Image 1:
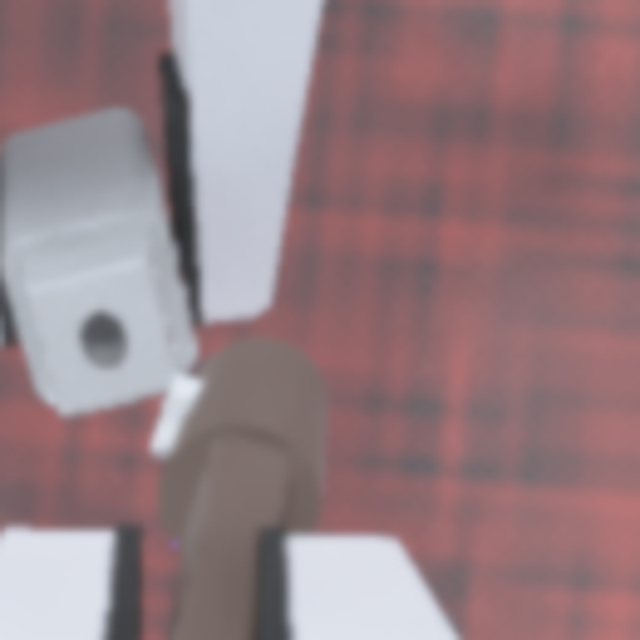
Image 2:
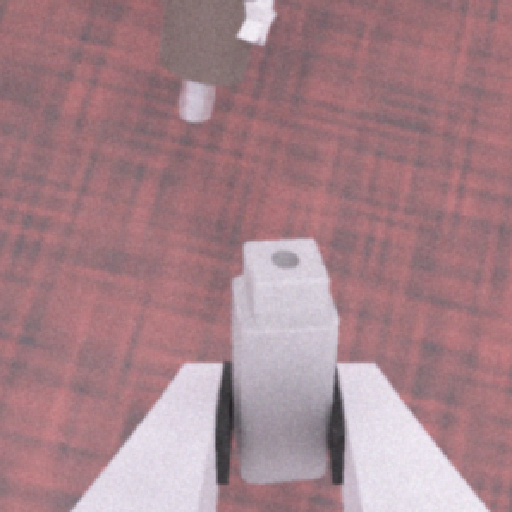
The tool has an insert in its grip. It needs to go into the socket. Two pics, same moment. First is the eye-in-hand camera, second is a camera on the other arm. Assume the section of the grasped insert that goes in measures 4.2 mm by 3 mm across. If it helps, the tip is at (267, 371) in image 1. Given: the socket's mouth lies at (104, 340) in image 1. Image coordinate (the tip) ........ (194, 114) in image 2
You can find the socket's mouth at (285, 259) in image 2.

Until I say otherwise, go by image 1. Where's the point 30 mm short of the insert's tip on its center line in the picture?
(217, 601)
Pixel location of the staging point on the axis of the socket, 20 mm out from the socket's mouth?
(119, 461)
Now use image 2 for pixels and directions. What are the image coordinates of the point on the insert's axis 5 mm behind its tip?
(202, 63)
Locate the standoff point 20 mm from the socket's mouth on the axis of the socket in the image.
(291, 87)
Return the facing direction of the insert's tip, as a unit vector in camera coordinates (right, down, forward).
[-0.22, 0.73, 0.65]
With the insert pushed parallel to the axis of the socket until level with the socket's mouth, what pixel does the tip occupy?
(201, 276)
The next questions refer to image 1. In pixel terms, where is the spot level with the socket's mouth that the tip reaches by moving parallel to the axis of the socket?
(237, 267)
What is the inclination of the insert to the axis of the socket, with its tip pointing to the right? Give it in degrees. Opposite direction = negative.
11
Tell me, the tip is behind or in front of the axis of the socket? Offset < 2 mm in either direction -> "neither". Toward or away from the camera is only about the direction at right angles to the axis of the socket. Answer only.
In front
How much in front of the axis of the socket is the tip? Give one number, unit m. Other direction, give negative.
0.0033
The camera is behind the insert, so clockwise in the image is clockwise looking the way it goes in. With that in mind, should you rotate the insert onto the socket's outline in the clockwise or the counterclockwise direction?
Rotate it in the counterclockwise direction.
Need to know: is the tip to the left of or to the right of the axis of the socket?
Right
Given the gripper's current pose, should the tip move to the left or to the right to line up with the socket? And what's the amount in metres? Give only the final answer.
Left, 0.0100 m
